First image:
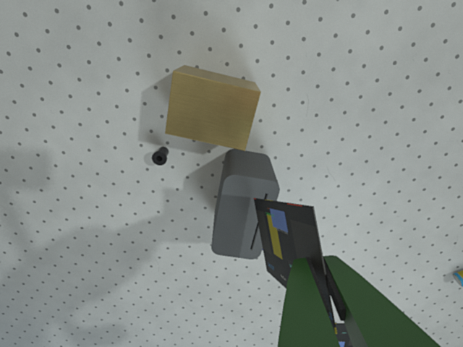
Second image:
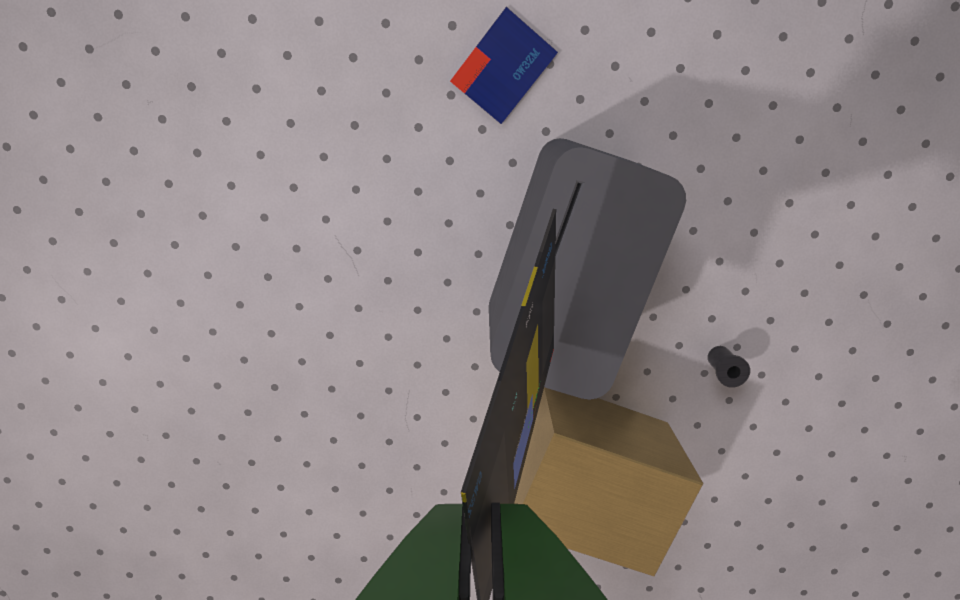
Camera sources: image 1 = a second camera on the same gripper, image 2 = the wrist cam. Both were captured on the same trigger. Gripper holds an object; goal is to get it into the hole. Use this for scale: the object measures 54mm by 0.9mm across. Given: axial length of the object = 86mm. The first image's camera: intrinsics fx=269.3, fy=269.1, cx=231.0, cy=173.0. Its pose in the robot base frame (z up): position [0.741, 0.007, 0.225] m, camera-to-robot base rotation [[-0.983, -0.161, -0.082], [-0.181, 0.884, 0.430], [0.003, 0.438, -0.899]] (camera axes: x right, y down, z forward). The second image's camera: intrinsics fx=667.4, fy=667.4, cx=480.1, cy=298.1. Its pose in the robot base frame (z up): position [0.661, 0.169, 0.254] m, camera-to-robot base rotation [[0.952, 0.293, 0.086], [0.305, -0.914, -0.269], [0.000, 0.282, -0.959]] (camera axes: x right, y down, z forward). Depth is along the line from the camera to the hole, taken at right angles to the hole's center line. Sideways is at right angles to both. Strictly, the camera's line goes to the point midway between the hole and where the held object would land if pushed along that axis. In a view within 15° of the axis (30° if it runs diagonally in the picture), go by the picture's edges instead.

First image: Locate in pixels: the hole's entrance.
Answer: [258, 223]

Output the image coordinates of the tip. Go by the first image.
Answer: [260, 234]

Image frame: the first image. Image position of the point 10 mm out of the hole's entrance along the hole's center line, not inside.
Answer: [259, 231]

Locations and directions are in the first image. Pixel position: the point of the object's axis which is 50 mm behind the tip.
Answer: [289, 250]

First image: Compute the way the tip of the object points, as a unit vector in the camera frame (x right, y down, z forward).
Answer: [-0.21, 0.05, 0.98]

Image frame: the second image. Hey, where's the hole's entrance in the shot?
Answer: [549, 267]

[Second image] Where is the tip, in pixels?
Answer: [553, 285]

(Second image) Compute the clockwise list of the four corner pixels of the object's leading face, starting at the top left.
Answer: [552, 212], [556, 212], [554, 346], [551, 346]

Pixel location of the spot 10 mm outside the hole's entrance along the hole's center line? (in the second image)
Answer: [553, 275]

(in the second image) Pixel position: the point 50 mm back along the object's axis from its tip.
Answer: [514, 422]

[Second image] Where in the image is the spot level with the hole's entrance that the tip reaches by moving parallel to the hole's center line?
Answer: [548, 272]

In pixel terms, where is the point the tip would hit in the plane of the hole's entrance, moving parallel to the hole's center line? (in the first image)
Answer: [258, 221]

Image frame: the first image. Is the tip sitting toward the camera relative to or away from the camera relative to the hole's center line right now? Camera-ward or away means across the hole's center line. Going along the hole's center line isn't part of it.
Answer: Toward

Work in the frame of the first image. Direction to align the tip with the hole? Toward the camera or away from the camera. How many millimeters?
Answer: Away, 1.7 mm

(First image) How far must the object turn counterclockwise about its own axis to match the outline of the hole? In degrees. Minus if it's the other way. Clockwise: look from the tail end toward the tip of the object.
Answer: -17.8

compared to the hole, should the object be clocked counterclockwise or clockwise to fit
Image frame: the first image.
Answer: clockwise

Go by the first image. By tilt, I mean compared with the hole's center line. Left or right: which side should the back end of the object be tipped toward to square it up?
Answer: Left

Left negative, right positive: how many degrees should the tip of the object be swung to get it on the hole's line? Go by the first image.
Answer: 16.2°

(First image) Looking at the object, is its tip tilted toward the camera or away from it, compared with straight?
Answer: away

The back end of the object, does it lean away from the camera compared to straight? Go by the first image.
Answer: No
